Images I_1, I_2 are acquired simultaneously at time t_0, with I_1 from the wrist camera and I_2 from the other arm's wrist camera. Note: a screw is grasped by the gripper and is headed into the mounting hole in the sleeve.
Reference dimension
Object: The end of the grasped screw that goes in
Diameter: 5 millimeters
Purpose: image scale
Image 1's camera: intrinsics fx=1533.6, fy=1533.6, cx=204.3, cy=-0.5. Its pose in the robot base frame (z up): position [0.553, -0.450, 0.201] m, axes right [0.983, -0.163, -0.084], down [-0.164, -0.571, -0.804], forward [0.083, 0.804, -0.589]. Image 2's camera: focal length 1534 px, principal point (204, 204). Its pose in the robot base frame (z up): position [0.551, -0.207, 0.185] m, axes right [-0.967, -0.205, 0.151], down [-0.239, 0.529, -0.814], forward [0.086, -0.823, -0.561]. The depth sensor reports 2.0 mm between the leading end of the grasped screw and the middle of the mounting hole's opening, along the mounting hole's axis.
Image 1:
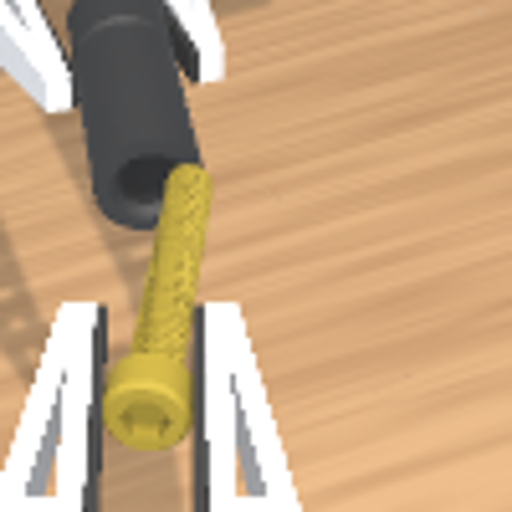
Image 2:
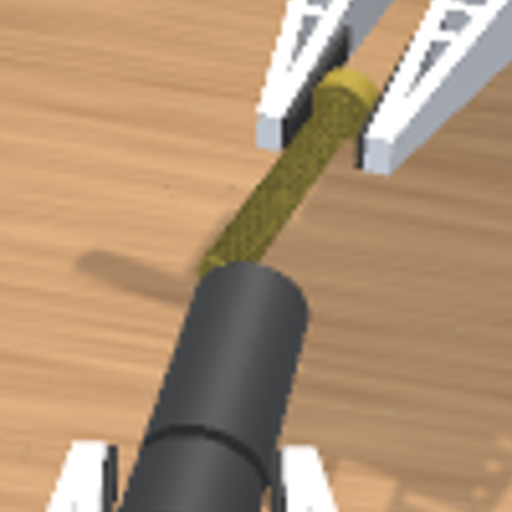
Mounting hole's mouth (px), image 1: (149, 185)
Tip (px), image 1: (190, 183)
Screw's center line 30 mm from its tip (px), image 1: (153, 376)
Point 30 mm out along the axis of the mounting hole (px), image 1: (192, 393)
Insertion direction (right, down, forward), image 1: [-0.16, -0.51, 0.84]
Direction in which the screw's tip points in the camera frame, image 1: [0.10, -0.45, 0.89]
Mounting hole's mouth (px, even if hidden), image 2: (250, 308)
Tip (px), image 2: (216, 279)
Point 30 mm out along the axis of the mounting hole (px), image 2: (300, 144)
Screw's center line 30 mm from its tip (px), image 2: (334, 119)
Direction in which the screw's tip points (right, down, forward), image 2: [-0.46, 0.58, -0.67]
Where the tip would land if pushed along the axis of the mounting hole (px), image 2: (212, 291)
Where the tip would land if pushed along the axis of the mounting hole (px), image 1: (187, 171)
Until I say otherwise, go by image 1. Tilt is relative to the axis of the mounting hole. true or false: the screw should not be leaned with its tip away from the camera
true
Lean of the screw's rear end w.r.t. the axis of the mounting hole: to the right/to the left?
Left
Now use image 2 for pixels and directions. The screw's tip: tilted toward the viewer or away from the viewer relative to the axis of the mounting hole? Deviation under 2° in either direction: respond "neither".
Away
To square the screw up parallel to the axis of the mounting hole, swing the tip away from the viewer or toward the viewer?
Toward
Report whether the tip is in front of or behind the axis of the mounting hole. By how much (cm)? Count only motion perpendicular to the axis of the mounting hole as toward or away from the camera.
In front, 0.1 cm
